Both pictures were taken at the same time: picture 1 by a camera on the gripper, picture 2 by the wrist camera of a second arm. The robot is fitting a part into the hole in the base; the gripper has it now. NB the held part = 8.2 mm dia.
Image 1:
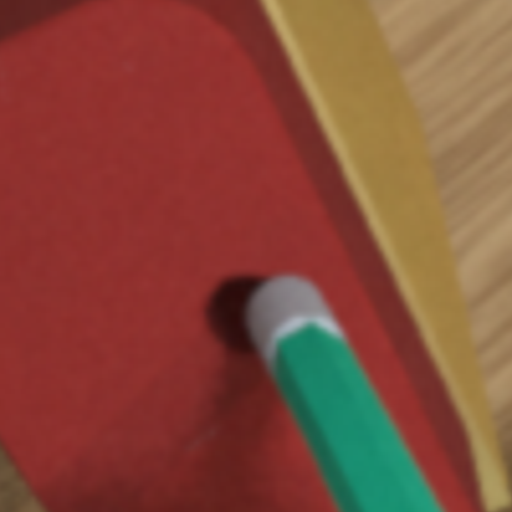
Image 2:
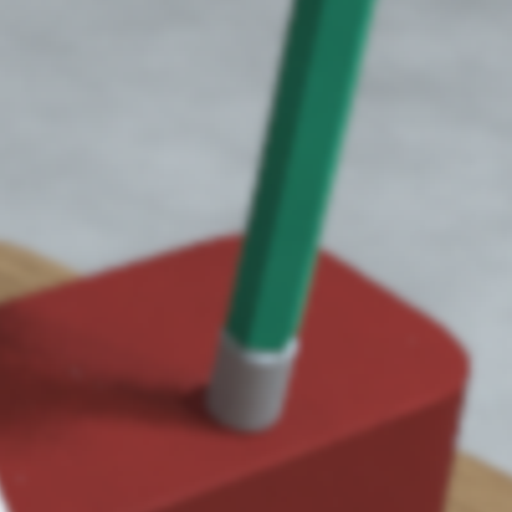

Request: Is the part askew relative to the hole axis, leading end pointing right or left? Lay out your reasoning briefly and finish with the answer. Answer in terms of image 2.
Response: Leading end at (241, 411)
30 mm back along its center line: (292, 192)
If it were straight, that would be at (267, 165)
The difference has a component of 26.5 px right
At about 9.8 px/mm, that's 26.5 / 9.8 = 2.7 mm
Its rear end leans asin(2.7 / 30) = 5° that way, so its leading end points left
Answer: left
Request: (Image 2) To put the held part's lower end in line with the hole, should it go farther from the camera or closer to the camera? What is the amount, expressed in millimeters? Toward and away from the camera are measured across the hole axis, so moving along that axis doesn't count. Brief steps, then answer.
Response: Image 2: leading end at (241, 411), hole at (221, 398)
Image 1: leading end at (284, 310), hole at (247, 318)
Let g be the gap along the axis, d the offset away from image 2's camera, and s the offset to the right in image 2
s ≈ 2.4 mm
In image 2 it looks -1.2 mm out along the axis: 0.85 g + 0.53 d = -1.2
In image 1 it looks 3.9 mm across the axis (right is positive): -0.94 d + 0.33 s = 3.9
Solving: g = 0.6 mm, d = -3.3 mm
Answer: 3.3 mm farther
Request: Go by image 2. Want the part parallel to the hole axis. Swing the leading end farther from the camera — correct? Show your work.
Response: If it were straight, the part would be seen about 58° from end-on
It's seen about 49° from end-on
Its rear end leans 58 - 49 = 9° closer to the camera, so its leading end points farther from the camera
Answer: no
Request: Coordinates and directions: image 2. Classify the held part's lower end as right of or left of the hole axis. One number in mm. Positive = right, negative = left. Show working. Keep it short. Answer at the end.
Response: Leading end at (241, 411), hole at (221, 398)
Gap along the axis ≈ 0.7 mm
Pushed straight in, it lands at (240, 416)
Its miss has a component of 21.3 px right
Scale that way ≈ 8.99 px/mm
Offset = 21.3 / 8.99 = 2.4 mm
Answer: 2.4
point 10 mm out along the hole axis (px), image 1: (250, 364)
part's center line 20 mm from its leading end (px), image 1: (328, 395)
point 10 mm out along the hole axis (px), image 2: (229, 320)
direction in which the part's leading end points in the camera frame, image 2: [-0.04, 0.72, 0.69]
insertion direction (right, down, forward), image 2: [0.01, 0.83, 0.56]
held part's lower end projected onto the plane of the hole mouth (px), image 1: (283, 307)
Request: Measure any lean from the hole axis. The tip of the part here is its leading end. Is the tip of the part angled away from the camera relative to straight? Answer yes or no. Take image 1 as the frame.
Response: yes
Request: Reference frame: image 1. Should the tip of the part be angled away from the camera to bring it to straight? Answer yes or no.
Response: no
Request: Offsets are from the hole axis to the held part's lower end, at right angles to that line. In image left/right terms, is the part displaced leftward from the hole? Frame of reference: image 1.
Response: No
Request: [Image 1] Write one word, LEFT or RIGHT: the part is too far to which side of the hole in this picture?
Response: RIGHT
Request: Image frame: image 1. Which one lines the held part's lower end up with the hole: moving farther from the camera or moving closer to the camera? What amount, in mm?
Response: 1.1 mm farther
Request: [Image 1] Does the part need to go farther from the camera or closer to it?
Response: Farther from the camera, by 1.1 mm.
